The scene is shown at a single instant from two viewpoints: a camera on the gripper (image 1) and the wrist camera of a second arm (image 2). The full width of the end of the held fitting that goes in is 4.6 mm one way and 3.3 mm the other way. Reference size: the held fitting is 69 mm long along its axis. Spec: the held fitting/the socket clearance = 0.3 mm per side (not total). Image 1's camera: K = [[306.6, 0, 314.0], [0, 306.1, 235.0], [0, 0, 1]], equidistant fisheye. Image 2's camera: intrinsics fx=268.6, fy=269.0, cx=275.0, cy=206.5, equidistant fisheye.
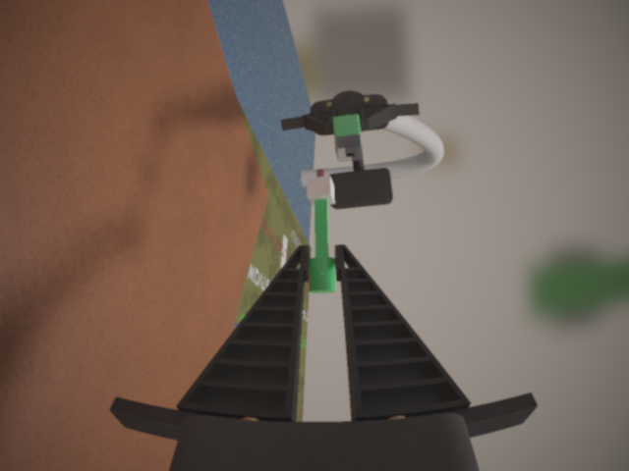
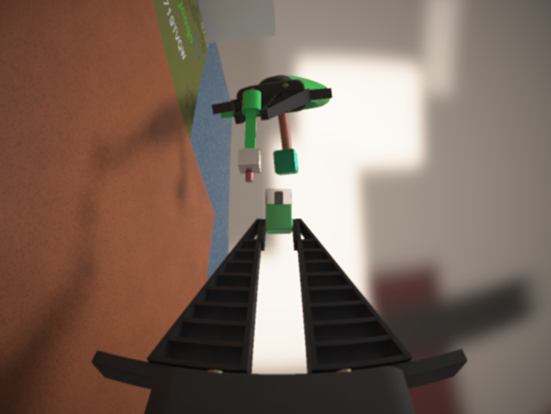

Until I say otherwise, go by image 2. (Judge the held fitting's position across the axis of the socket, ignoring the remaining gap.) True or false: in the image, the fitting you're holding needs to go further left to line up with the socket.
False

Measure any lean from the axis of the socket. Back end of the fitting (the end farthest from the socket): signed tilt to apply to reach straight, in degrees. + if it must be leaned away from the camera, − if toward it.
-2°

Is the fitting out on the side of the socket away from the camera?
No

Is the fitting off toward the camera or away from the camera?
toward the camera

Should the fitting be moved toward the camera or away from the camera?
away from the camera
